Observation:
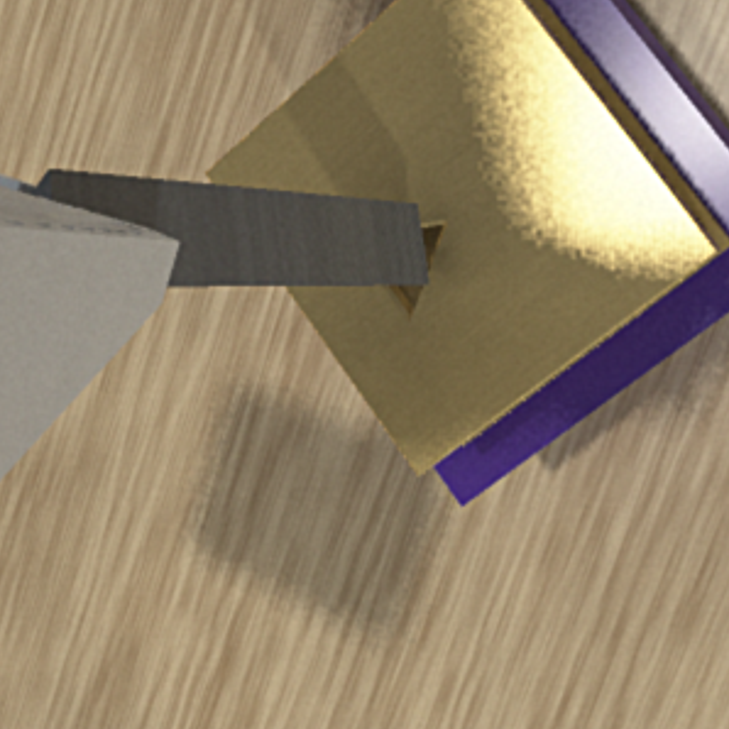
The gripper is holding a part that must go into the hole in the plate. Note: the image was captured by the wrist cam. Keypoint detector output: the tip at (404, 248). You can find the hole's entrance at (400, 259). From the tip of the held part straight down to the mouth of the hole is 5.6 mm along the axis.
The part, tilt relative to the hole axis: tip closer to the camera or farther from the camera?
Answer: closer
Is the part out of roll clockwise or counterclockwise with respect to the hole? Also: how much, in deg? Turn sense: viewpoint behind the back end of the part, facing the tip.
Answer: 34° counterclockwise
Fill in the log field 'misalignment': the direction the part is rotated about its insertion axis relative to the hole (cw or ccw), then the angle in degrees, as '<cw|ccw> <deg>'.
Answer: ccw 34
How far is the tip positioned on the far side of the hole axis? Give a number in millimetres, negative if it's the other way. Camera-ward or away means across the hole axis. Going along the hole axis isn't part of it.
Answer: -3.2
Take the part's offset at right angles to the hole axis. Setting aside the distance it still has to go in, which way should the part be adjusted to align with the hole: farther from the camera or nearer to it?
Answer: Farther
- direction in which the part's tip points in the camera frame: [0.53, 0.03, 0.84]
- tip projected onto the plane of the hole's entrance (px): (416, 247)
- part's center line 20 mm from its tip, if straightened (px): (356, 255)
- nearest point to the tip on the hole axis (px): (388, 260)
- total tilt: 16°
